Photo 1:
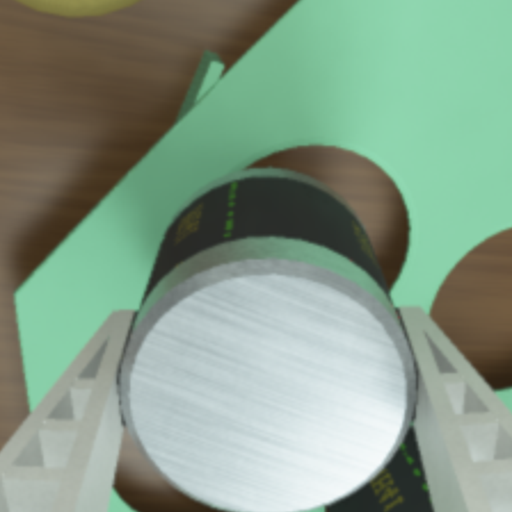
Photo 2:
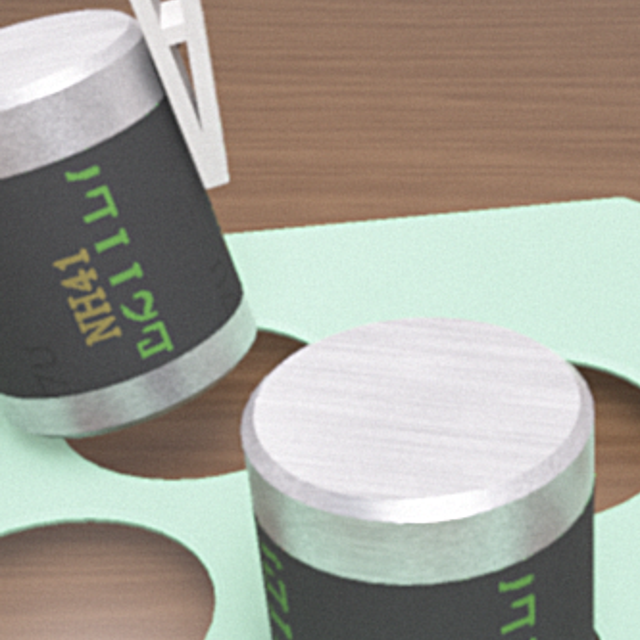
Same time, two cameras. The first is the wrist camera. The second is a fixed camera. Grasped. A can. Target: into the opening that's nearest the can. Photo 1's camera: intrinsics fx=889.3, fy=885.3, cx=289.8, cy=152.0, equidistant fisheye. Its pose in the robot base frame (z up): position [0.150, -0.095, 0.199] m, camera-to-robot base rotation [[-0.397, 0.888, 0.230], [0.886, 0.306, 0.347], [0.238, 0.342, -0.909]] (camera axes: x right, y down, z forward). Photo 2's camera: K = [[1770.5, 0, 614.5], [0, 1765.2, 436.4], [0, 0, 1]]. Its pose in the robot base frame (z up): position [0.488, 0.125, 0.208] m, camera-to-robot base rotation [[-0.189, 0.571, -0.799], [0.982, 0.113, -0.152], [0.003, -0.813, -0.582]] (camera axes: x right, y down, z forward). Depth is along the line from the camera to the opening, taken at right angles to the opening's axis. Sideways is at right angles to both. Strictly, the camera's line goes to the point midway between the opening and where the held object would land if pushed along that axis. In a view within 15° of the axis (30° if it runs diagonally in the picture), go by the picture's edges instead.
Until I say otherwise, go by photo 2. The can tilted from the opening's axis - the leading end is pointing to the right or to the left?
Right
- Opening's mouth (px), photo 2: (199, 393)
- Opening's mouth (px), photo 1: (306, 251)
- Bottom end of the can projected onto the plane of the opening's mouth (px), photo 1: (259, 257)
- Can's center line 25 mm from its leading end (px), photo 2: (85, 258)
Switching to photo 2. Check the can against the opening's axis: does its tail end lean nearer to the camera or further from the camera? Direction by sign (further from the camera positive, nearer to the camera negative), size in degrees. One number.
+9
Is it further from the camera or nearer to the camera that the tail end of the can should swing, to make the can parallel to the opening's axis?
Nearer
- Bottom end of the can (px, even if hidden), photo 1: (265, 269)
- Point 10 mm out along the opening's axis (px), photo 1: (317, 270)
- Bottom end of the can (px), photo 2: (133, 372)
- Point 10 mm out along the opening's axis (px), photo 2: (192, 350)
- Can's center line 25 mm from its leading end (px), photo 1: (266, 311)
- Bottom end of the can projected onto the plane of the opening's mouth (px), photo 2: (139, 401)
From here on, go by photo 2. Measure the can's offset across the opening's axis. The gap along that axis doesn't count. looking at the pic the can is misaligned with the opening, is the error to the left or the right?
to the left
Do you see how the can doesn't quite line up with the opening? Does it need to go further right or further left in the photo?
It needs to go further right.
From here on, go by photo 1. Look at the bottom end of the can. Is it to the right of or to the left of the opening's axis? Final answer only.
Left
